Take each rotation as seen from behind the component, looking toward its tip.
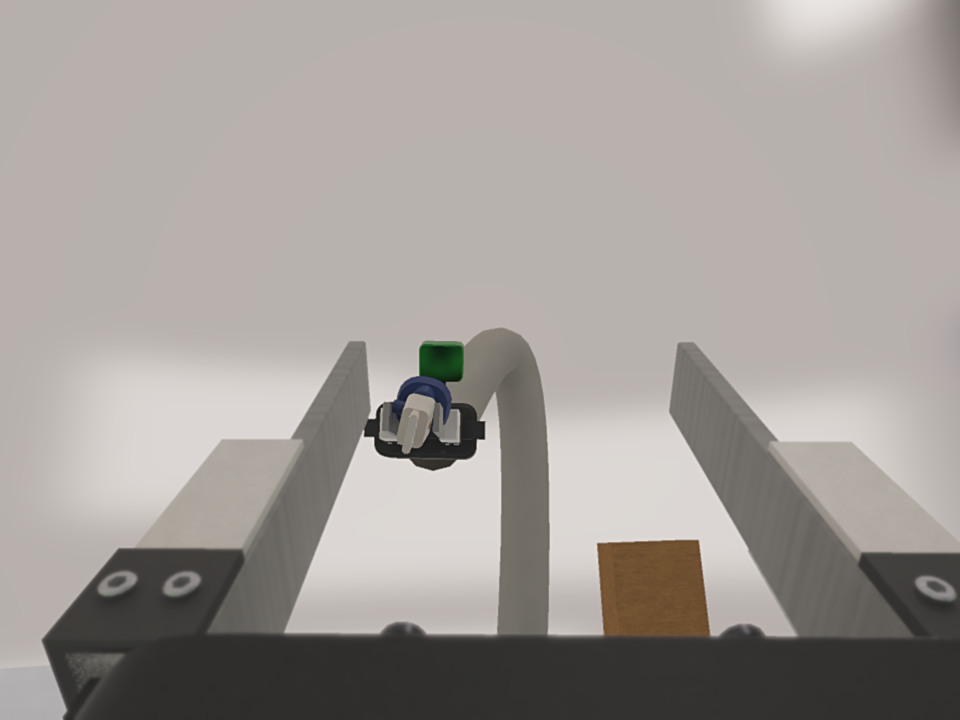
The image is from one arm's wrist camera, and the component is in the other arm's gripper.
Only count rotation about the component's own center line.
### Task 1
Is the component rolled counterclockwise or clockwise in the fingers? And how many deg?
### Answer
13° counterclockwise
